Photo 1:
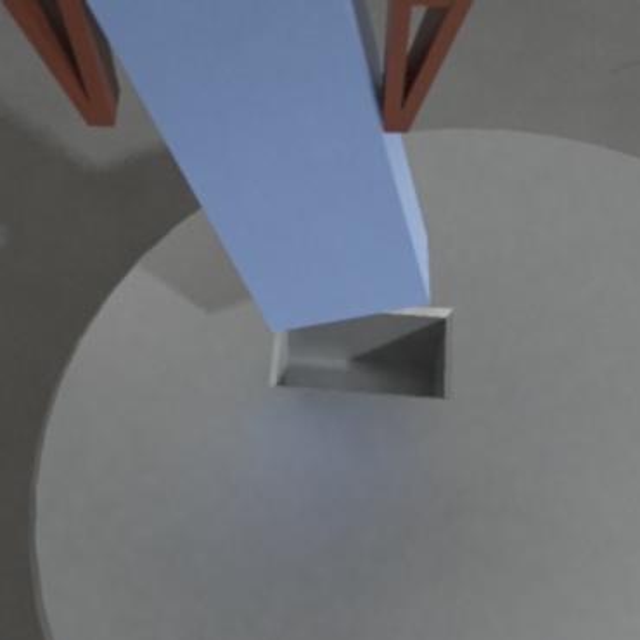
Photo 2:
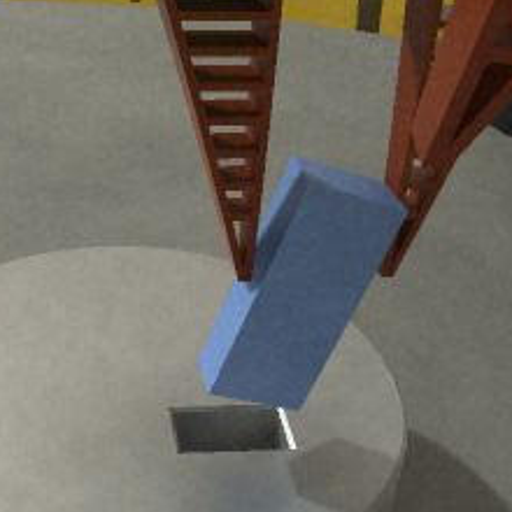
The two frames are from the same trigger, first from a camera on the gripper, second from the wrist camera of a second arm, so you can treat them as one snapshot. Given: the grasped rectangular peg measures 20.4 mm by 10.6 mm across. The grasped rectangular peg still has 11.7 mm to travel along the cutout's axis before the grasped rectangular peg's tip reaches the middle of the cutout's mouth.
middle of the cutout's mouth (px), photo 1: x=363, y=347
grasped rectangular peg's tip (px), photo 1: x=349, y=285
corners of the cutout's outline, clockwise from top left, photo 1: x=284, y=302, x=447, y=313, x=445, y=394, x=275, y=382
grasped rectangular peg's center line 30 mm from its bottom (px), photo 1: x=266, y=77
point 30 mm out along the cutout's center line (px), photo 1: x=375, y=180
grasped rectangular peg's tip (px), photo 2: x=248, y=386
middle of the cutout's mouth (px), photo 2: x=231, y=427
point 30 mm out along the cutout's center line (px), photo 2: x=244, y=307
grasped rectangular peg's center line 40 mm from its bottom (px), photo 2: x=331, y=222
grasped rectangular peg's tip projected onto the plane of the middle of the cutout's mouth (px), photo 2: x=242, y=430
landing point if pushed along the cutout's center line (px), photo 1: x=347, y=340
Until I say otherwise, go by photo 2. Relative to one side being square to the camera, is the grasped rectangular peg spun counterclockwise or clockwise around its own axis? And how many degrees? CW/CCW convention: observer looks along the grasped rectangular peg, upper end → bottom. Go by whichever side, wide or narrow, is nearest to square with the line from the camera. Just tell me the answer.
counterclockwise, 30 degrees
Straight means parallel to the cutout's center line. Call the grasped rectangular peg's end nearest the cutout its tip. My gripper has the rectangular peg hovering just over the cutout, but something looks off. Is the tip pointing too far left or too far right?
Too far left.
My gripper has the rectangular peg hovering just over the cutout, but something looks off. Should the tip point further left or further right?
Further right.
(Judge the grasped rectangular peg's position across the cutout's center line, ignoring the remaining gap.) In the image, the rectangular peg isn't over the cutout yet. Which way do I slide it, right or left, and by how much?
Left, 2.5 mm
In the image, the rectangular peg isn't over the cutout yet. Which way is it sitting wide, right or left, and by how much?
Right, 2.5 mm
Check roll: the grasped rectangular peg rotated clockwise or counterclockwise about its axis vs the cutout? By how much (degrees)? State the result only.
counterclockwise, 4 degrees
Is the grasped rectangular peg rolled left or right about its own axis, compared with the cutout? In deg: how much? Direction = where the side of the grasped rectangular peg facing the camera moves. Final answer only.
right, 4 degrees
